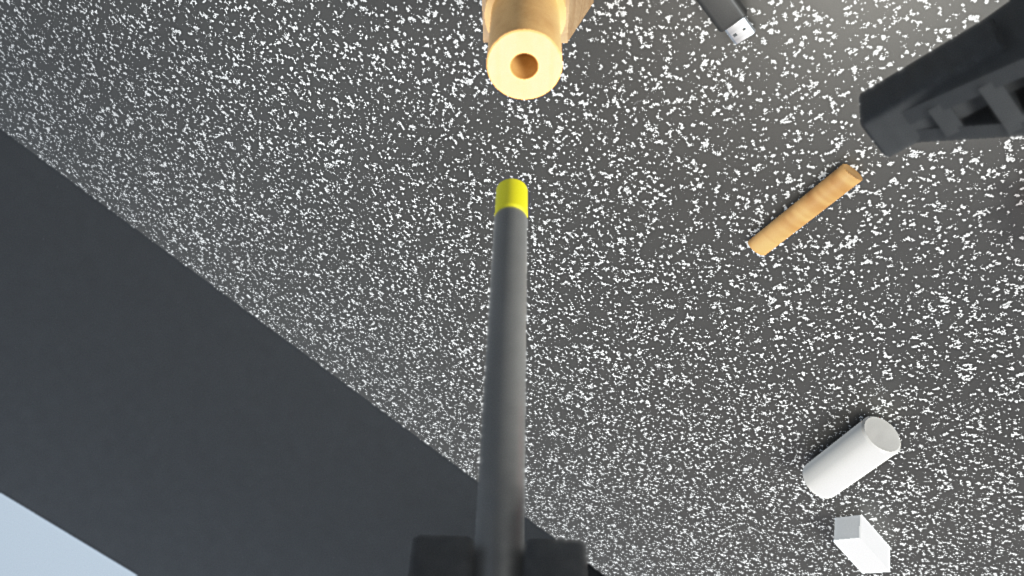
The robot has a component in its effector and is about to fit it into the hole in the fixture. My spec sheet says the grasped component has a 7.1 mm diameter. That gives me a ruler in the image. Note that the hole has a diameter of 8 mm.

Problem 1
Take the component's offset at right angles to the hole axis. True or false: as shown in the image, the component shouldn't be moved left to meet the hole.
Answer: True
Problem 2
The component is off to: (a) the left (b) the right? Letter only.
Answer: a
